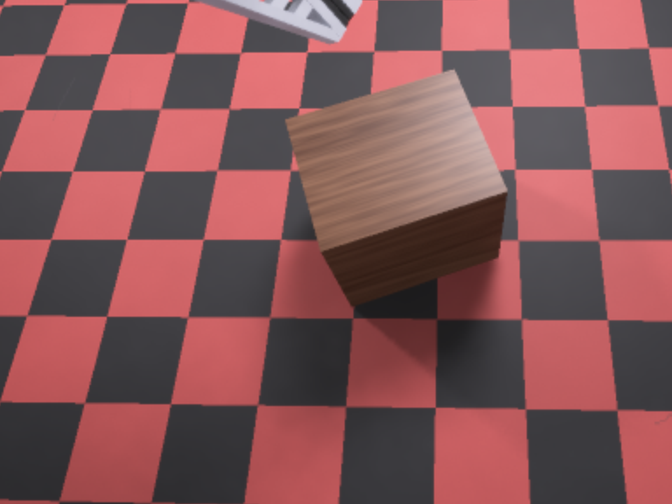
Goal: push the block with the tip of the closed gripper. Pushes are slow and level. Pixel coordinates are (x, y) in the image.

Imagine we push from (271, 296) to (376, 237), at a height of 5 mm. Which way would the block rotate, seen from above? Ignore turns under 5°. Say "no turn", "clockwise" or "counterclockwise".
no turn
